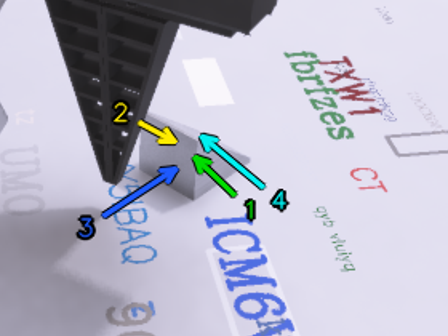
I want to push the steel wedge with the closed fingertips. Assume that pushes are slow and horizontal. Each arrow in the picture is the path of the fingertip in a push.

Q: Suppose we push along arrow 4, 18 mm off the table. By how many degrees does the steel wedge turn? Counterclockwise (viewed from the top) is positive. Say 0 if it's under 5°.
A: 25
